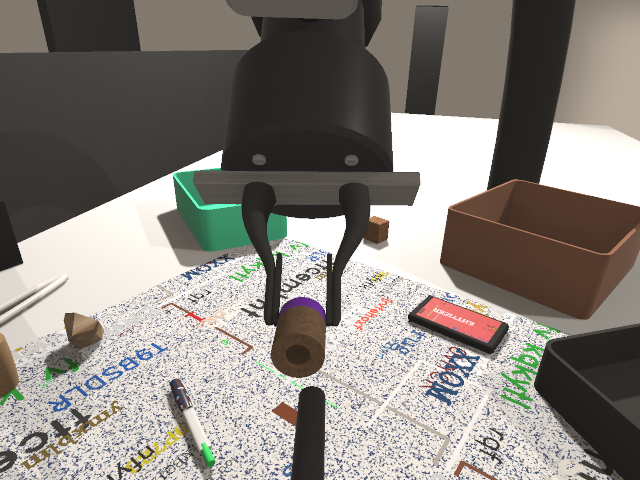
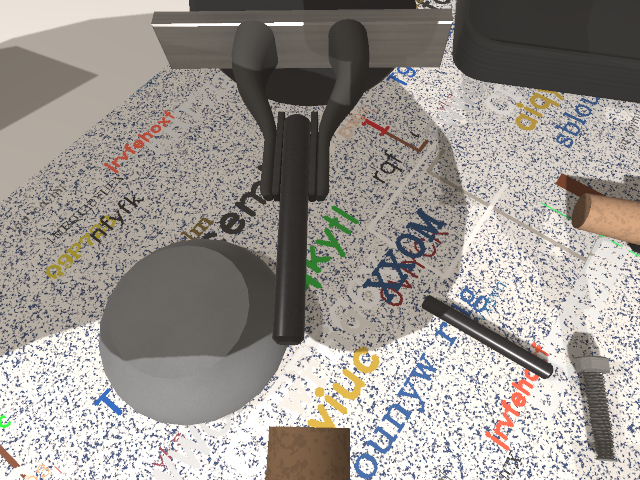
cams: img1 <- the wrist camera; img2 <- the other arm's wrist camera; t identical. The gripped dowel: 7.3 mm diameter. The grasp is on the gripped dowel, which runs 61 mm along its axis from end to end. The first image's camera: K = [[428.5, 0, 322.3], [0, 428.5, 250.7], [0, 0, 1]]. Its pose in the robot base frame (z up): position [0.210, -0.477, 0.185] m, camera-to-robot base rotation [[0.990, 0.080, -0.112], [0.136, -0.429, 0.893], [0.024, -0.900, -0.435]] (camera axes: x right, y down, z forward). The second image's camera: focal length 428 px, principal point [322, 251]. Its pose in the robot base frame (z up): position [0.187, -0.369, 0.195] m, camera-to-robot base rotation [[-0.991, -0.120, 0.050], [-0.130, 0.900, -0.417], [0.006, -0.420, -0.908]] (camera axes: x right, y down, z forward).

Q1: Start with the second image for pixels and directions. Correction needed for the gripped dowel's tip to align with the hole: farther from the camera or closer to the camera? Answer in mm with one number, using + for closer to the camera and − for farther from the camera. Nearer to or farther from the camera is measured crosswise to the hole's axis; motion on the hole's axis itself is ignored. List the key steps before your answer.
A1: The second image: leading end at [288, 343], hole at [309, 427]
The first image: leading end at [312, 394], hole at [297, 356]
Let g be the gap along the axis, d the offset away from the second image's camera, and s the offset to the right in the second image
s ≈ -5.4 mm
In the second image it looks 17.2 mm out along the axis: 1.0 g = 17.2
In the first image it looks 9.5 mm out along the axis: 0.61 g + 0.78 d + 0.12 s = 9.5
Solving: g = 17.2 mm, d = -0.4 mm
=> -0.4

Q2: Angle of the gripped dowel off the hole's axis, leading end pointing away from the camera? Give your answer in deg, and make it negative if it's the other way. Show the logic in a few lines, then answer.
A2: Leading end at [288, 343]
50 mm back along its center line: [296, 154]
If it were straight, that would be at [298, 156]
The difference has a component of 1.6 px closer to the camera
At about 2.2 px/mm, that's 1.6 / 2.2 = 0.7 mm
Its tail end leans asin(0.7 / 50) = 1° that way, so its leading end points farther from the camera
=> 1

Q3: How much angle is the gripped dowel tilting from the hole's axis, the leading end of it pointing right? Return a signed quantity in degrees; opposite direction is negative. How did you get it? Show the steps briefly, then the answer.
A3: Leading end at [288, 343]
50 mm back along its center line: [296, 154]
If it were straight, that would be at [298, 156]
The difference has a component of 2.0 px left
At about 3.74 px/mm, that's 2.0 / 3.74 = 0.5 mm
Its tail end leans asin(0.5 / 50) = 1° that way, so its leading end points right
=> 1
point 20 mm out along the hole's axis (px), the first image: [291, 402]
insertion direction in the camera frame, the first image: [0.03, -0.40, 0.92]
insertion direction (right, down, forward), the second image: [-0.02, 0.92, -0.38]
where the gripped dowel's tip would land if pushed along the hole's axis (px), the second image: [283, 426]
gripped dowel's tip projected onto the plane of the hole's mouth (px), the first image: [315, 355]

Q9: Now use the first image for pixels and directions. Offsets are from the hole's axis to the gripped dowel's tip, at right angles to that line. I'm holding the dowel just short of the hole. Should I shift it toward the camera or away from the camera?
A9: I should shift it away from the camera.
